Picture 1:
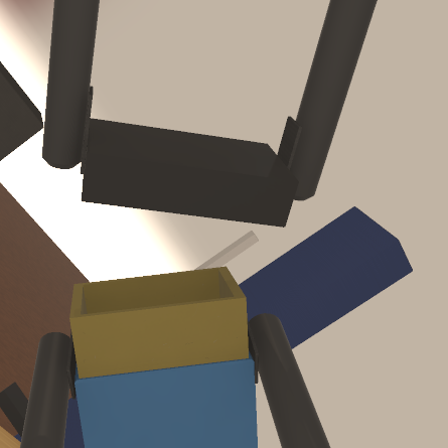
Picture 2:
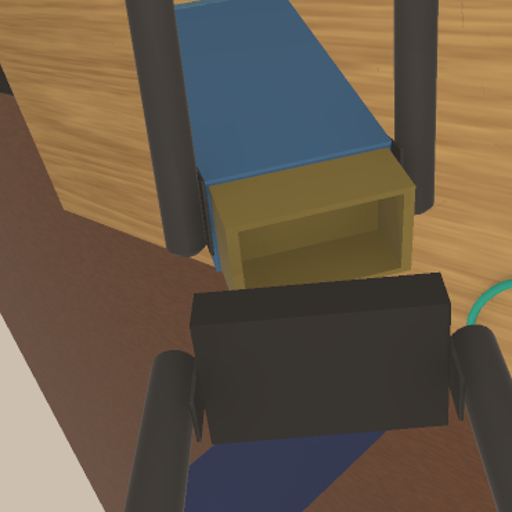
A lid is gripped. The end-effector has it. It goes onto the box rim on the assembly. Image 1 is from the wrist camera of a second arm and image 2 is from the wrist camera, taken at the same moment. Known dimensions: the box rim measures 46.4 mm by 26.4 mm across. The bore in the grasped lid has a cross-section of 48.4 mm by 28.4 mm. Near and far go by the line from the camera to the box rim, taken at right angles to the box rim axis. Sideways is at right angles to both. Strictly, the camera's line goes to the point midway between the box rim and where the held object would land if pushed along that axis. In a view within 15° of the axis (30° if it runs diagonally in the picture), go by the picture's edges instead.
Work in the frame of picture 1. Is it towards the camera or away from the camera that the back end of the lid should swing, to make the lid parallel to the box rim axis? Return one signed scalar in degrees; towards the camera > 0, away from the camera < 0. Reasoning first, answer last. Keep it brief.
If it were straight, the lid would be seen about 78° from end-on
It's seen about 70° from end-on
Its back end leans 78 - 70 = 8° towards the camera, so its leading end points away from the camera
So: -8
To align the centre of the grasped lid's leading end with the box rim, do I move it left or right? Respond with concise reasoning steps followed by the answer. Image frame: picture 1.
Leading end at [178, 192], box rim at [153, 290]
Gap along the axis ≈ 26.3 mm
Pushed straight on, it lands at [185, 282]
Its miss has a component of 31.9 px right
Scale that way ≈ 3.53 px/mm
Offset = 31.9 / 3.53 = 9.0 mm
So: Left
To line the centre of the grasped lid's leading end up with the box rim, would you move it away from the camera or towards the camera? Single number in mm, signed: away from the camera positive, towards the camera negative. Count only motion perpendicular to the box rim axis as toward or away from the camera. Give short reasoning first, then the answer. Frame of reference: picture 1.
Picture 1: leading end at [178, 192], box rim at [153, 290]
Picture 2: leading end at [321, 343], box rim at [324, 250]
Let g be the gap along the axis, d the offset away from picture 1's camera, and s the offset to the right in picture 1
s ≈ 9.1 mm
In picture 1 it looks 25.9 mm out along the axis: 0.94 g + 0.35 d - 0.01 s = 25.9
In picture 2 it looks 17.7 mm out along the axis: 0.68 g + 0.68 d - 0.29 s = 17.7
Solving: g = 26.3 mm, d = 3.6 mm
So: -3.6
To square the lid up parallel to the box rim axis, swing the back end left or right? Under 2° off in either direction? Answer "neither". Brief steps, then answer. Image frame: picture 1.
Leading end at [178, 192]
10 mm back along its center line: [185, 156]
If it were straight, that would be at [175, 154]
The difference has a component of 9.8 px right
At about 3.8 px/mm, that's 9.8 / 3.8 = 2.6 mm
Its back end leans asin(2.6 / 10) = 15° that way, so its leading end points left
So: Left
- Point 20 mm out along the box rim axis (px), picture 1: [147, 221]
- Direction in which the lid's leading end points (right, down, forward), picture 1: [-0.16, 0.86, 0.49]
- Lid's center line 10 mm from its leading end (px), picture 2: [324, 371]
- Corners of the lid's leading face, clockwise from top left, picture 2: [194, 292], [440, 271], [438, 389], [214, 407]
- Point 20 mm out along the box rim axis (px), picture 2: [351, 304]
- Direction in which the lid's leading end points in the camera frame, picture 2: [-0.02, -0.55, 0.83]
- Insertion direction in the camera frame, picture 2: [-0.28, -0.65, 0.71]
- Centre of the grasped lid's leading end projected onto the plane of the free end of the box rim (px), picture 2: [288, 269]
